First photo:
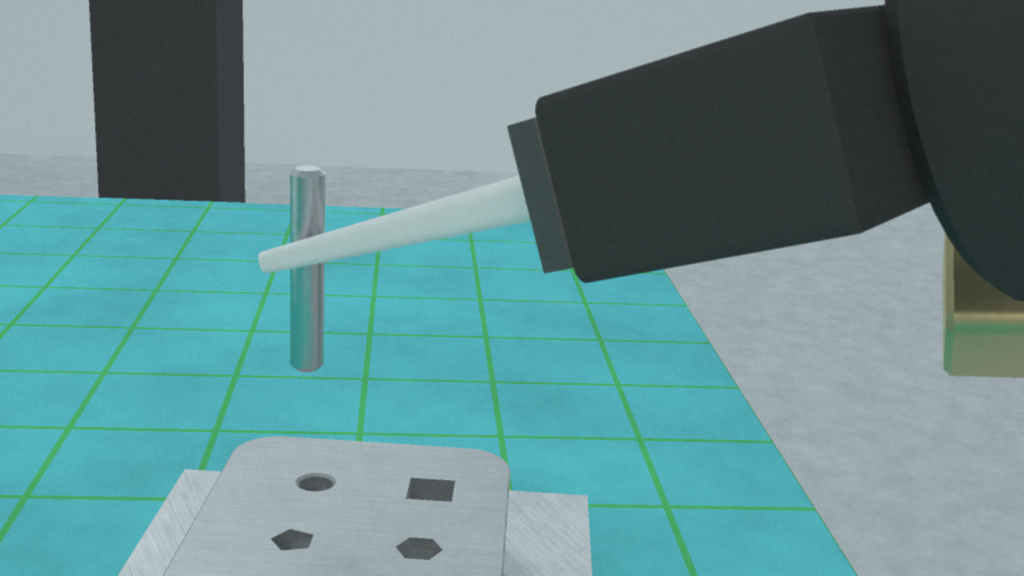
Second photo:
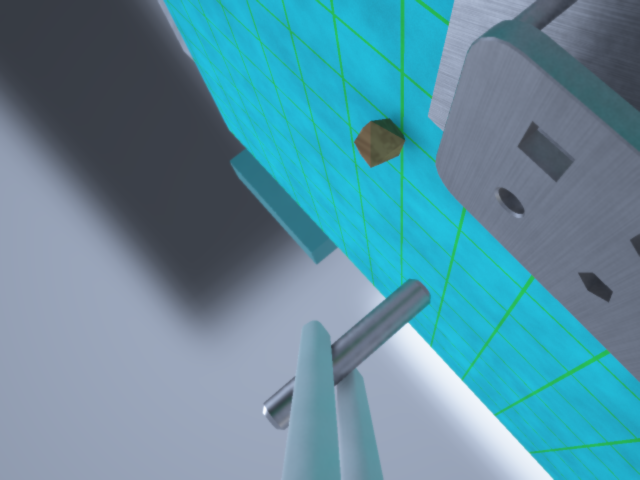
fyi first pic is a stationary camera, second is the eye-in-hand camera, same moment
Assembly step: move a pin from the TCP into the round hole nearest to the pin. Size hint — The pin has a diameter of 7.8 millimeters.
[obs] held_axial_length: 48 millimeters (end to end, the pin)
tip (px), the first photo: [306, 368]
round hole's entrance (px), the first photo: [315, 481]
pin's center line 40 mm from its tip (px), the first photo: [307, 202]
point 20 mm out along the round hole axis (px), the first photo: [316, 406]
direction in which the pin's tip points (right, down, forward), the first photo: [-0.05, 0.95, 0.31]
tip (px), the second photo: [423, 287]
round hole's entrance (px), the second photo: [509, 202]
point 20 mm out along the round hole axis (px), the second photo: [450, 253]
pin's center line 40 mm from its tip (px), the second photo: [296, 397]
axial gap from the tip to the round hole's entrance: 30.5 mm
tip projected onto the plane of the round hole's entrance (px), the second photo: [512, 210]
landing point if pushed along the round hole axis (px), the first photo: [306, 484]
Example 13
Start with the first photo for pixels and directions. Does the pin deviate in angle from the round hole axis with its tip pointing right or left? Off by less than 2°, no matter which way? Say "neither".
neither
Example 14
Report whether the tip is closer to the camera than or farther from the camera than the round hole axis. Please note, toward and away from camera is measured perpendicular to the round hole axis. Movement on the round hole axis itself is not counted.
closer
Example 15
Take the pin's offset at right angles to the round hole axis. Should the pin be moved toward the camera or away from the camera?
away from the camera
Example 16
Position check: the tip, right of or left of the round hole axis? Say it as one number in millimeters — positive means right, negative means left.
-2.2
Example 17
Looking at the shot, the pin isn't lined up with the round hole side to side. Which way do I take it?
Right
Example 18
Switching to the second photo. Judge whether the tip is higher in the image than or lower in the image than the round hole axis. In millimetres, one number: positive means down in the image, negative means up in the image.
2.0
